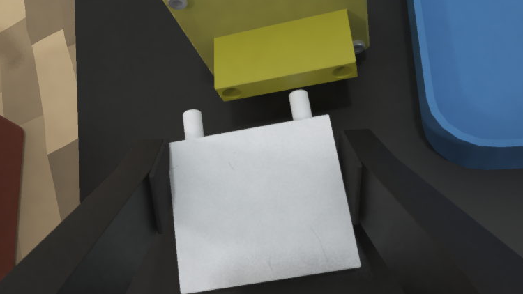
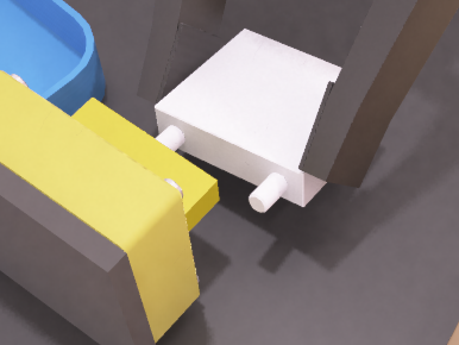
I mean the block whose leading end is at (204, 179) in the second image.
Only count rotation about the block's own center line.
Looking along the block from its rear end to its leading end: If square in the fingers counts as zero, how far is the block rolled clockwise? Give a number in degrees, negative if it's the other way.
-6
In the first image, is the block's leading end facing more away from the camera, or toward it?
Away
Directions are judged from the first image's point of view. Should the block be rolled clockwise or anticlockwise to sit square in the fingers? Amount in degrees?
6° clockwise
